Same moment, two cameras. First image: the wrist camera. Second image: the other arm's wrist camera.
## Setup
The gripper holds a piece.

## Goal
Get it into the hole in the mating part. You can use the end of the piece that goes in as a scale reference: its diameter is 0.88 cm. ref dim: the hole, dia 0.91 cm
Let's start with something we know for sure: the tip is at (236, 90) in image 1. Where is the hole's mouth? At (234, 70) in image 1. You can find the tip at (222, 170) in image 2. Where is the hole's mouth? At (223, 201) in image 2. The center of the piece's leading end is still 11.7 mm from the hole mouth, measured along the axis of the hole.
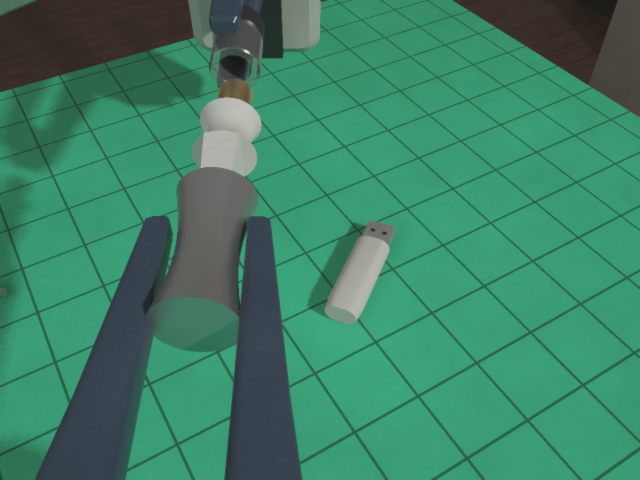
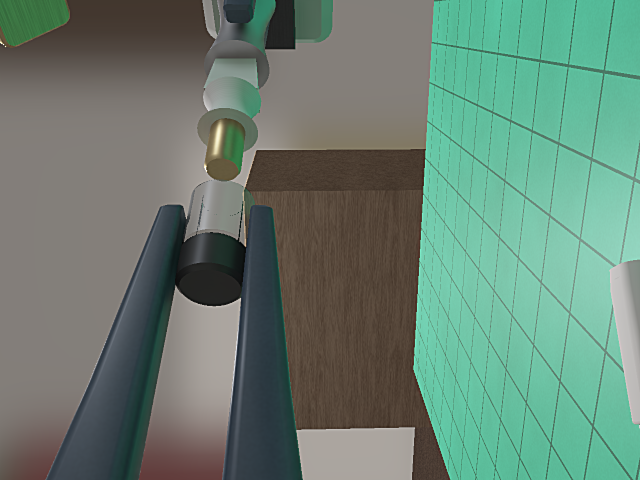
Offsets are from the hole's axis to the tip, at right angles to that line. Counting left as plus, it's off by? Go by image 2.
1.2 mm

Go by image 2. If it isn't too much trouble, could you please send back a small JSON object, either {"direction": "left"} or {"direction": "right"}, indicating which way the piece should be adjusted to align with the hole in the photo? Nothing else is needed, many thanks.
{"direction": "right"}

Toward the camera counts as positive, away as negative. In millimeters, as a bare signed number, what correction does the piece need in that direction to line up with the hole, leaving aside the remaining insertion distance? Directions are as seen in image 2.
1.8

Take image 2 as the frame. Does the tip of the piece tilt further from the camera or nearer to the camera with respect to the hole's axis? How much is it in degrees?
further, 1.4°
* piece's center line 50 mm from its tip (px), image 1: (211, 232)
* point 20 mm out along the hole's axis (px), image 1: (228, 115)
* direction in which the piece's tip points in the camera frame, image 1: [0.02, -0.75, 0.67]
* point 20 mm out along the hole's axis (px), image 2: (231, 141)
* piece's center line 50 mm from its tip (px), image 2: (240, 46)
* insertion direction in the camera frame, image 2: [0.00, 0.76, -0.65]
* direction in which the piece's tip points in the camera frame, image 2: [0.00, 0.77, -0.63]
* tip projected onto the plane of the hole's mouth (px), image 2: (216, 206)
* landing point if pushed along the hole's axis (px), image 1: (239, 65)
